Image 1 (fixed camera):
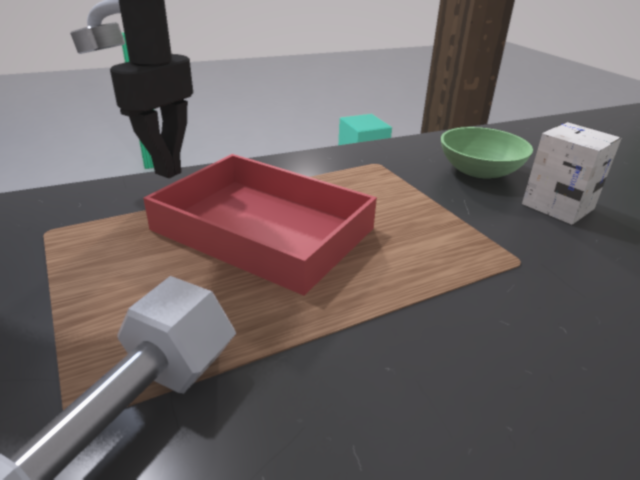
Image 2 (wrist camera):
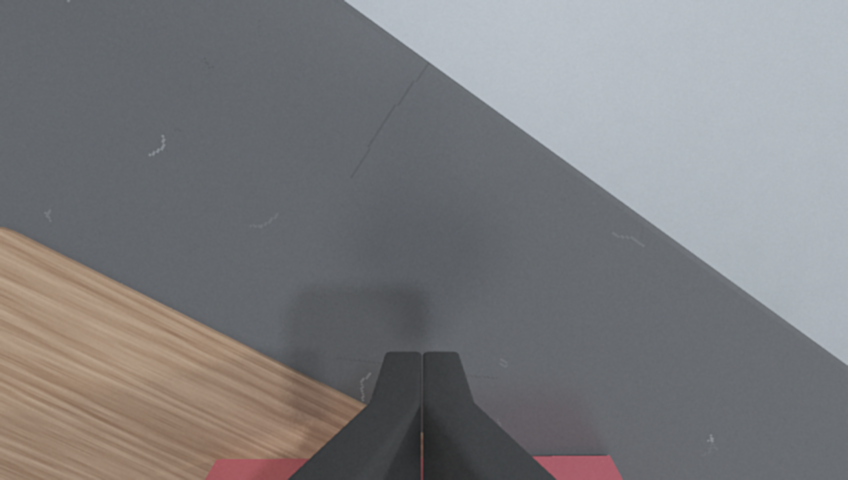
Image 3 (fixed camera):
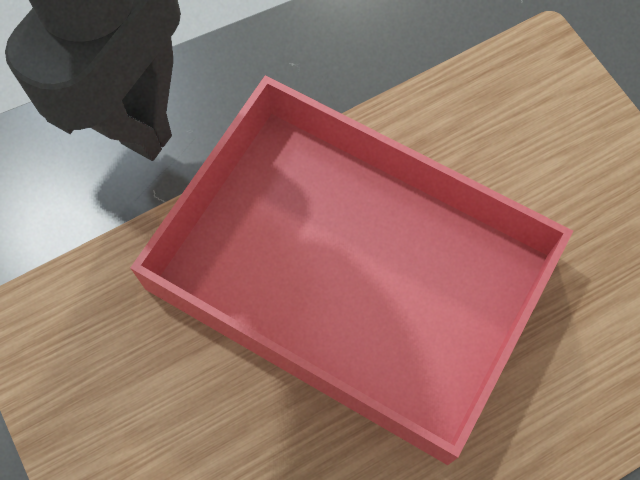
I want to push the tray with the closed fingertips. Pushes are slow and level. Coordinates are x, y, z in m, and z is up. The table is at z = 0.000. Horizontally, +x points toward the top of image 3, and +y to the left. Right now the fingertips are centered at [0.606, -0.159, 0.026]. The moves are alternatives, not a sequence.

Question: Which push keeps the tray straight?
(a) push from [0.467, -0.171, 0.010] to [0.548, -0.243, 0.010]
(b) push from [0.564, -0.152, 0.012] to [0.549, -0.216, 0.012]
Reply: (b)

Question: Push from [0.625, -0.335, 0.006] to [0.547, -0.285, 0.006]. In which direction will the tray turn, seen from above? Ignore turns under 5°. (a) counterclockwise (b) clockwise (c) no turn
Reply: c

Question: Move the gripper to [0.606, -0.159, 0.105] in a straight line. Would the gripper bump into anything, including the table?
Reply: No.
